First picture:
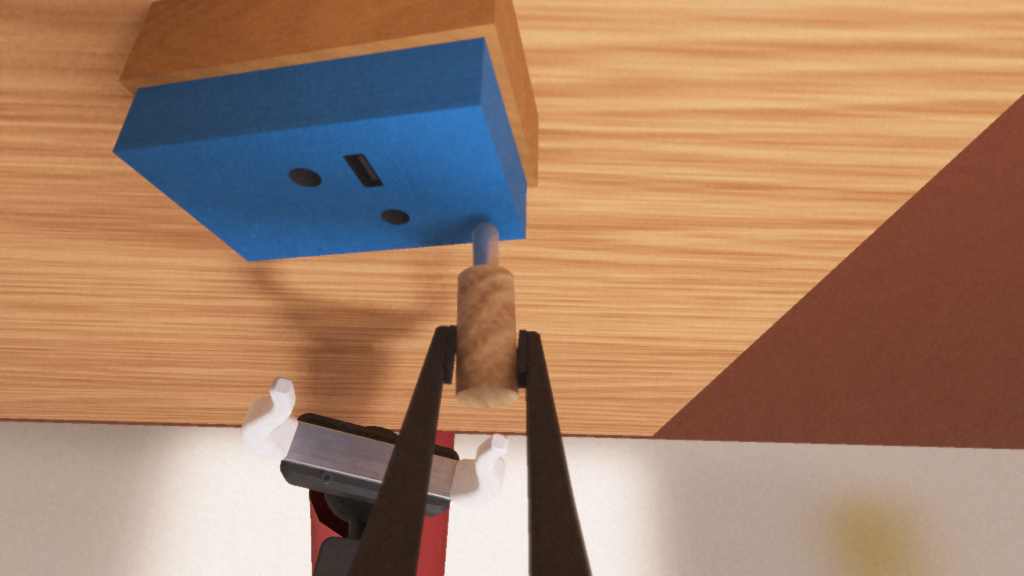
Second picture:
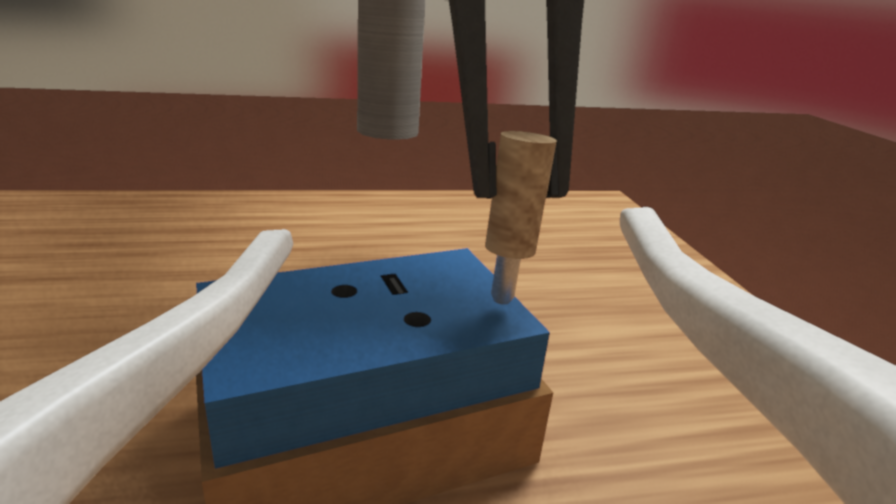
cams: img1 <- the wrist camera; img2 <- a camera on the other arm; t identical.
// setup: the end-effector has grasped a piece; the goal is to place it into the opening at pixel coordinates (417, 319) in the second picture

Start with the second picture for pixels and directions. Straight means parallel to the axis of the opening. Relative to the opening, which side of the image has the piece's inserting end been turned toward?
Left

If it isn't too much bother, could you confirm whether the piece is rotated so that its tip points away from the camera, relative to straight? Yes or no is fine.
No

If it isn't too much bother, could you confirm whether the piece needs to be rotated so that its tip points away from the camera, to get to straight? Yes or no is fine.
Yes

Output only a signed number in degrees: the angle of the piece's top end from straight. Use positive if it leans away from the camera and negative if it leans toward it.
5

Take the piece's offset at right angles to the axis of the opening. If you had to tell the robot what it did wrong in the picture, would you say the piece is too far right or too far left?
I'd say it's too far right.

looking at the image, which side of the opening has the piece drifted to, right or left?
right

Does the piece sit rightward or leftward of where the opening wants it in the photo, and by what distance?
Rightward, 23 mm

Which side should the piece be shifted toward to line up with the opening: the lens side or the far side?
the lens side

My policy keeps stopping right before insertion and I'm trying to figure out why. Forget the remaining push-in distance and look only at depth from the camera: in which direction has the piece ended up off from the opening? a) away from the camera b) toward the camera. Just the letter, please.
a

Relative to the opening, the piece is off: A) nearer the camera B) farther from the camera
B
